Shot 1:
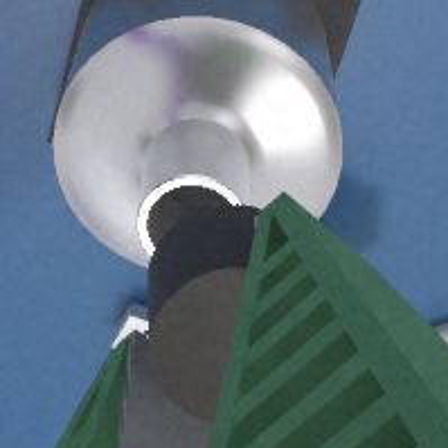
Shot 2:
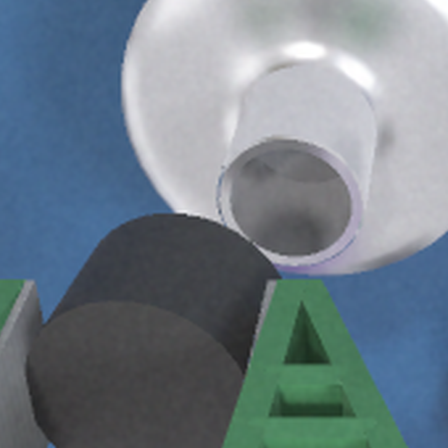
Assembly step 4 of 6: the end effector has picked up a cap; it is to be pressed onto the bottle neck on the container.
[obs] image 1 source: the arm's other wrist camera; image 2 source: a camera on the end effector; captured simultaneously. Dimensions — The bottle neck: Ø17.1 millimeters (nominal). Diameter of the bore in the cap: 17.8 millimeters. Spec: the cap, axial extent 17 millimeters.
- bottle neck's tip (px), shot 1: [192, 226]
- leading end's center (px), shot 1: [229, 278]
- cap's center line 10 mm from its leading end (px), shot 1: [235, 317]
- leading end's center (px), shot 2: [188, 306]
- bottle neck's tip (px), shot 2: [290, 204]
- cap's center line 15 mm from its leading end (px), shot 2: [146, 388]
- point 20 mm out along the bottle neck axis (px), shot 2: [269, 296]
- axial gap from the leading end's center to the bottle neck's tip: 22.9 mm
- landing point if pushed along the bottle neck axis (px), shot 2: [222, 200]
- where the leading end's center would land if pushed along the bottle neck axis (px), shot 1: [230, 194]
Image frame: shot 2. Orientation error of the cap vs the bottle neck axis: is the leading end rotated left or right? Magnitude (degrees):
right, 6°
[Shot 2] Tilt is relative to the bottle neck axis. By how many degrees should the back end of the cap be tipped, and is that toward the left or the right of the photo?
6°, toward the right.
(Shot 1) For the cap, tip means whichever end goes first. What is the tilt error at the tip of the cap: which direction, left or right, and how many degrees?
Left, 5°
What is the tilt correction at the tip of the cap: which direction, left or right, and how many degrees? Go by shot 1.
Right, 5°
